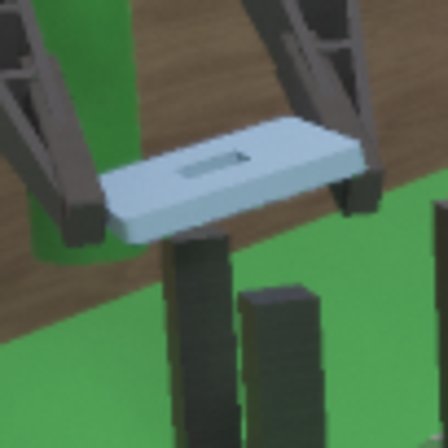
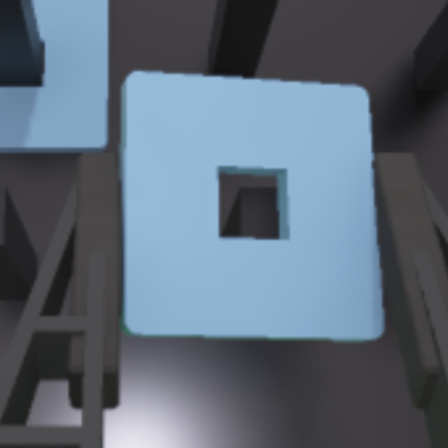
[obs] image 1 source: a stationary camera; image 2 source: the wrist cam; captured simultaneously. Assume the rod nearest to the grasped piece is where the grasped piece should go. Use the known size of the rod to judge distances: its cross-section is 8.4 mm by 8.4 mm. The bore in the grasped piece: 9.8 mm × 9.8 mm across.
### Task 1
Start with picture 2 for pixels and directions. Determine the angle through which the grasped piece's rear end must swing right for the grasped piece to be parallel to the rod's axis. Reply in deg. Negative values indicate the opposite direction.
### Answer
-12
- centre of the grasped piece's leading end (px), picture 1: (219, 190)
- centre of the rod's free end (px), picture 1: (194, 233)
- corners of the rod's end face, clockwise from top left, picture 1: (158, 231), (214, 224), (229, 235), (172, 241)
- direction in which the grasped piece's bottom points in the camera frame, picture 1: [0.25, 0.93, 0.26]
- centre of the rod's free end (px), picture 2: (270, 215)
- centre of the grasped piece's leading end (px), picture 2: (244, 208)
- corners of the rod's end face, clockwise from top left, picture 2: (240, 186), (298, 186), (301, 244), (242, 244)
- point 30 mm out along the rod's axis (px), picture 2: (300, 160)
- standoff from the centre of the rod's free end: 5.8 mm
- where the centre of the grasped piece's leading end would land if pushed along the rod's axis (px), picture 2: (240, 217)
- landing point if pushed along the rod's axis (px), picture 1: (221, 229)
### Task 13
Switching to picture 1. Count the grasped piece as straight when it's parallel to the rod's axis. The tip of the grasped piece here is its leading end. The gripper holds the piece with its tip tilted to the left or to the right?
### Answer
The tip is tilted to the right.
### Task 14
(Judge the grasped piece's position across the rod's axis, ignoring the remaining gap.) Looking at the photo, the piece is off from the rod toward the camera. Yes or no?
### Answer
No
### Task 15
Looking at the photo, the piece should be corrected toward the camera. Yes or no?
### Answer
Yes
